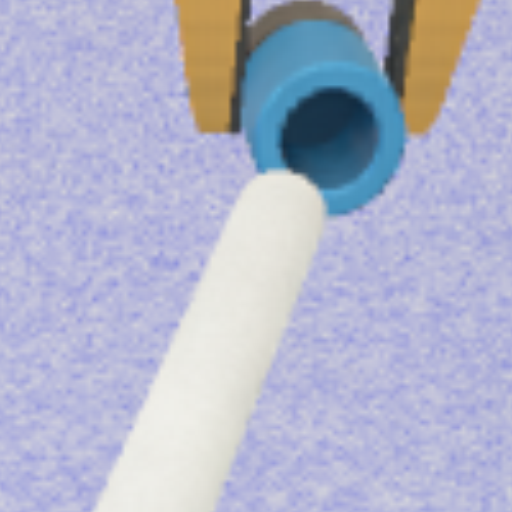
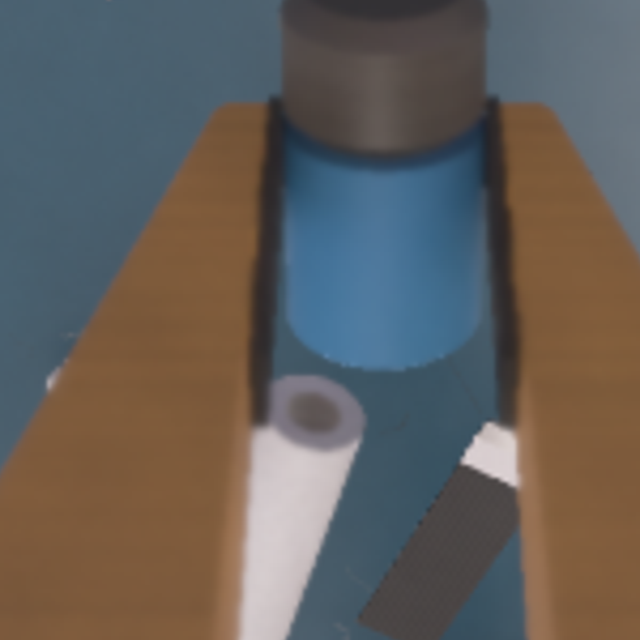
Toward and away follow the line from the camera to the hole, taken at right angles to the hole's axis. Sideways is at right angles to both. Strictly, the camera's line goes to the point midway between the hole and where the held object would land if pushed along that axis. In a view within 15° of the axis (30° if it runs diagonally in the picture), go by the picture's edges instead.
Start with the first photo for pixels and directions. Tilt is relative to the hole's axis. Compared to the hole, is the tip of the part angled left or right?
Right.
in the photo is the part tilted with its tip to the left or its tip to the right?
right
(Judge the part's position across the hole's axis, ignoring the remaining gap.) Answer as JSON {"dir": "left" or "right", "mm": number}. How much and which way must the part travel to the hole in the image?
{"dir": "right", "mm": 6}
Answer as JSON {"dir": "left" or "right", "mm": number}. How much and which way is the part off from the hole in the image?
{"dir": "left", "mm": 6}
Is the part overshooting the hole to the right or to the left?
left
